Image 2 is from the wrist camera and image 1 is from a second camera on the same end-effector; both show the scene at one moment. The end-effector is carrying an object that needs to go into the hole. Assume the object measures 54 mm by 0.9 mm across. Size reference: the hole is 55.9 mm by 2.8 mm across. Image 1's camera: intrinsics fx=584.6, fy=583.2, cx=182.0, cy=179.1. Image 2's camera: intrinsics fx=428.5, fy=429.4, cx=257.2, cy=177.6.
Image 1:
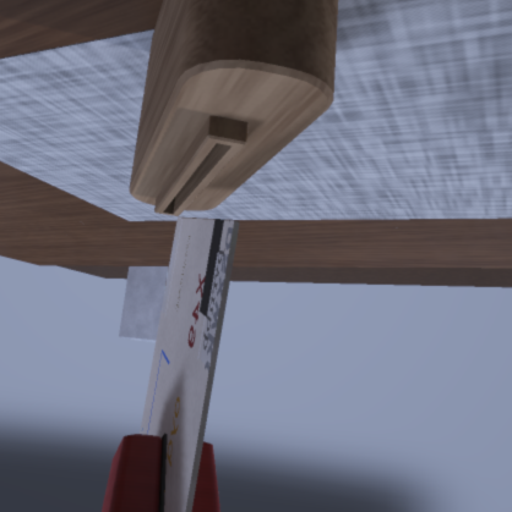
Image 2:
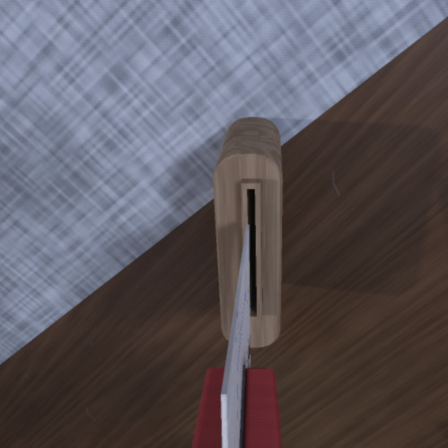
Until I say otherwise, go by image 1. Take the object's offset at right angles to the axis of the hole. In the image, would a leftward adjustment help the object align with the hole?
Yes
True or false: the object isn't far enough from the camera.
True
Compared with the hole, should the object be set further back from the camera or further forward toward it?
Further back
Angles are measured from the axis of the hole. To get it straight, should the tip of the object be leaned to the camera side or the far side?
Lean it 12° to the far side.
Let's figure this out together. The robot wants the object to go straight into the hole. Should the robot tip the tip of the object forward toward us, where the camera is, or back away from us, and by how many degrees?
Back away from us, 12 degrees.
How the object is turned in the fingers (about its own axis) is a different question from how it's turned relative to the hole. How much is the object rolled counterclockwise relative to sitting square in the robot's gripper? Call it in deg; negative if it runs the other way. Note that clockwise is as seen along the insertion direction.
0
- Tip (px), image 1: [201, 218]
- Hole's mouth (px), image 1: [190, 186]
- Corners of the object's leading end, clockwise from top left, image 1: [178, 216], [232, 219], [237, 220], [182, 217]
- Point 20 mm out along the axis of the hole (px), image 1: [179, 277]
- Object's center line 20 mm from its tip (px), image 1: [184, 320]
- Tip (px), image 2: [248, 296]
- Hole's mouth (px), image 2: [252, 257]
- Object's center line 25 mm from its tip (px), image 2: [245, 334]
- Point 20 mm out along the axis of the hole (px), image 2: [249, 292]
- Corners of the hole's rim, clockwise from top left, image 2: [246, 188], [255, 188], [256, 316], [249, 316]
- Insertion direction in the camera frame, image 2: [0.03, -0.40, 0.91]
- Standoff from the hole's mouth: 9 mm
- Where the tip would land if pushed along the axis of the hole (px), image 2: [249, 280]
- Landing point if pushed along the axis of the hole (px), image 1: [206, 173]
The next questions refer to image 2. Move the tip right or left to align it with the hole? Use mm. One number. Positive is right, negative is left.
0
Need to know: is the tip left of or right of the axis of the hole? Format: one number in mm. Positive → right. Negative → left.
0
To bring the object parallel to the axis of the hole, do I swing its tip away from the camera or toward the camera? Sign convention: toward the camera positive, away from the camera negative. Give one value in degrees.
13
